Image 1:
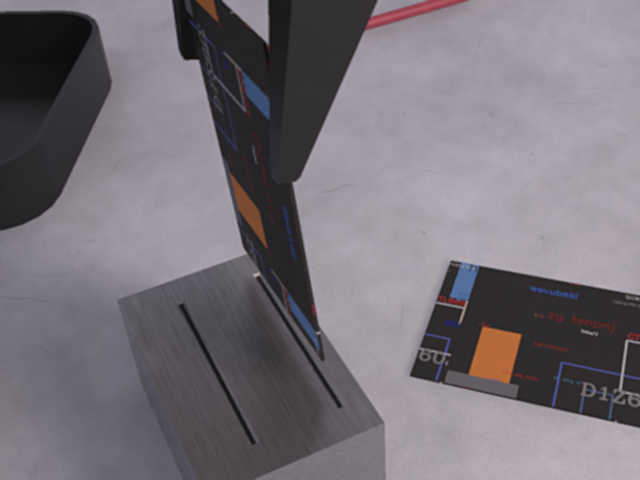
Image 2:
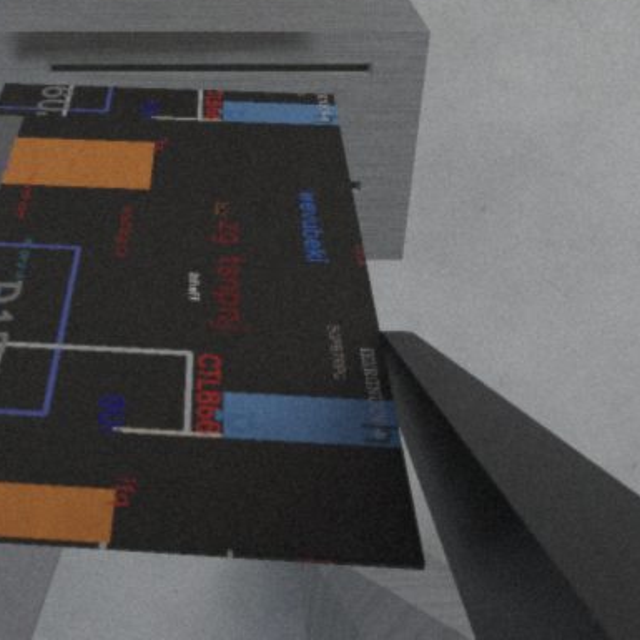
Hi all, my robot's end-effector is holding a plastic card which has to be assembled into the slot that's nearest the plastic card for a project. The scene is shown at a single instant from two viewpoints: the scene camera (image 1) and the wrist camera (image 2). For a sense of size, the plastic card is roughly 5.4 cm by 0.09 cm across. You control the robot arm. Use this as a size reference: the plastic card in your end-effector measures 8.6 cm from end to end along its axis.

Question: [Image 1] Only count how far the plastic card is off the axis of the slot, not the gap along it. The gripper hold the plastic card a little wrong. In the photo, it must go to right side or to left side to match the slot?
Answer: Right side
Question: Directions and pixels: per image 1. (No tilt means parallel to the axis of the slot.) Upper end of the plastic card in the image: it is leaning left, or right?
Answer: left
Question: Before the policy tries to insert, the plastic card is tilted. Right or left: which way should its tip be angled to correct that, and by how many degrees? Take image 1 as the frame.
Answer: Left, 3.8 degrees
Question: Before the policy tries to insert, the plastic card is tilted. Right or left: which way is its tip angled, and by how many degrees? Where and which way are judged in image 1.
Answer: Right, 3.8 degrees
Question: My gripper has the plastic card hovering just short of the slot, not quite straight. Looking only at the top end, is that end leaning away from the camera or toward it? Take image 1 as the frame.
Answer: Away from the camera.
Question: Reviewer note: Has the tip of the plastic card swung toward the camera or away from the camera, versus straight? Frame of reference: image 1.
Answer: The tip has swung 3.2° toward the camera.
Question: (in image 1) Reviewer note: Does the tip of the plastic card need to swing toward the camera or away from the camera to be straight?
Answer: The tip needs to swing 3.2° away from the camera.
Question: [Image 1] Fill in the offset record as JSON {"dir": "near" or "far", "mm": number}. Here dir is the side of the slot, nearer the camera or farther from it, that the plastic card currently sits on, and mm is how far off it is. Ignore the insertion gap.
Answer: {"dir": "far", "mm": 6.9}
